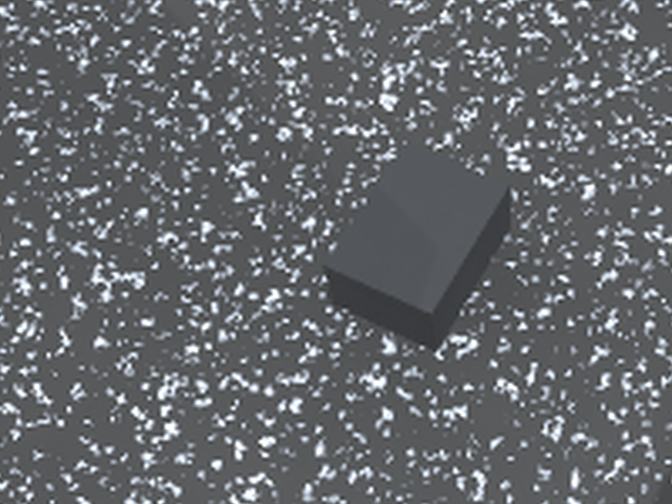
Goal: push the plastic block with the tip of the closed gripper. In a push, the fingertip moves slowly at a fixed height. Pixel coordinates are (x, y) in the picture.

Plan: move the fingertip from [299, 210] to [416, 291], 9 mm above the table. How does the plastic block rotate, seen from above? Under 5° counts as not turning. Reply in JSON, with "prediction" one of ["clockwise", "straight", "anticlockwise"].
{"prediction": "anticlockwise"}
